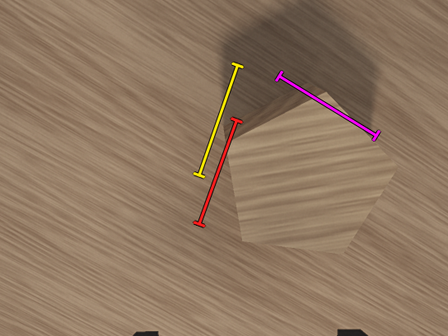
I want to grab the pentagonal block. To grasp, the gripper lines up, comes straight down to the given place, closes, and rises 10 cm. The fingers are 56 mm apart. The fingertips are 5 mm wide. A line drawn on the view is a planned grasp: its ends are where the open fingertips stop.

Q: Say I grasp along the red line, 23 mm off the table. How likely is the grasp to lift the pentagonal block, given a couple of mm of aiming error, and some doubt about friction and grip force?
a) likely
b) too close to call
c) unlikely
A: c
